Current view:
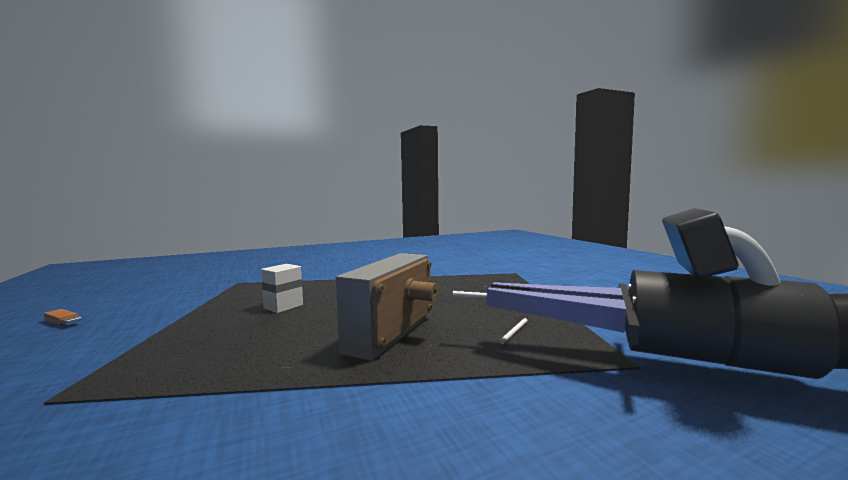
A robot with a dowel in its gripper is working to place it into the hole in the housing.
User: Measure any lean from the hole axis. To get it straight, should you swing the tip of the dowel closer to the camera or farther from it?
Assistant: farther

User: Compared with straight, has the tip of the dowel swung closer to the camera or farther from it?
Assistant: closer

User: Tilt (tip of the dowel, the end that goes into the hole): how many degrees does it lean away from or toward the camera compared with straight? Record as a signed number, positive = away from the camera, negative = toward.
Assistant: -10.0°
